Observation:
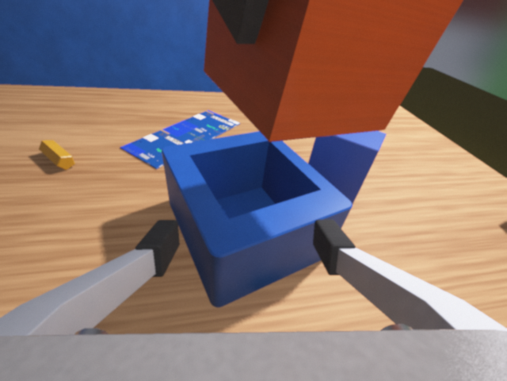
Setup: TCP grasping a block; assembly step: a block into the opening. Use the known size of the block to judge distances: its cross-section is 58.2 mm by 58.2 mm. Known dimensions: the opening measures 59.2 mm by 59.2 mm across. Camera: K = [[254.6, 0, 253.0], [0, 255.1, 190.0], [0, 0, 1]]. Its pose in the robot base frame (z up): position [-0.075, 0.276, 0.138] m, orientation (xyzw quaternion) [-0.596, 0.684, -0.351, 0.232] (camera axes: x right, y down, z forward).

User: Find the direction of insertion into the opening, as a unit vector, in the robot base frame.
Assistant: [0.00, 0.00, -1.00]
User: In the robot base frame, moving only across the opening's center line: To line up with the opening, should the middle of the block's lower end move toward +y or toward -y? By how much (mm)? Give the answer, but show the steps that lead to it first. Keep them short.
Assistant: Move to the right ≈ -13.4 mm, along [-0.30, -0.95, 0.00]
Move further from the camera ≈ 13.9 mm, along [0.95, -0.30, 0.00]
y: -13.4 × -0.95 + 13.9 × -0.3 = 8.6 mm
=> 8.6 mm +y
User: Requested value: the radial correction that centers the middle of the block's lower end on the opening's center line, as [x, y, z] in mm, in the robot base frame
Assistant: [17.3, 8.5, 0.0]
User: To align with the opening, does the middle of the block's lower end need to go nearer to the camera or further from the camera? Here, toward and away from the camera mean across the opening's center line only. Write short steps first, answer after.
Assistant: Lower end at (290, 101), opening at (252, 171)
Gap along the axis ≈ 50.5 mm
Pushed straight in, it lands at (273, 189)
Its miss has a component of 14.6 px nearer to the camera
Scale that way ≈ 1.05 px/mm
Offset = 14.6 / 1.05 = 13.9 mm
=> Further
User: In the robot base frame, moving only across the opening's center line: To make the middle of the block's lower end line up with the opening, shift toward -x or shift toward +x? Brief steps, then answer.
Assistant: Move to the right ≈ -13.4 mm, along [-0.30, -0.95, 0.00]
Move further from the camera ≈ 13.9 mm, along [0.95, -0.30, 0.00]
x: -13.4 × -0.3 + 13.9 × 0.95 = 17.2 mm
=> +x
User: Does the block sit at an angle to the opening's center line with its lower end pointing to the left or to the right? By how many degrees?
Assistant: 6° left
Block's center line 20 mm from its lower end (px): (306, 51)
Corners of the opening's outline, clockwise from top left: (189, 155), (269, 140), (321, 189), (228, 219)
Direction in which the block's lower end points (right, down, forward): [-0.21, 0.74, 0.64]
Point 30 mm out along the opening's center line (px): (258, 126)
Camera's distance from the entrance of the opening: 15.5 cm
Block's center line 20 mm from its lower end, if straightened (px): (301, 50)
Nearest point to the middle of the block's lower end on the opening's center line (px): (263, 86)
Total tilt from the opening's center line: 6°
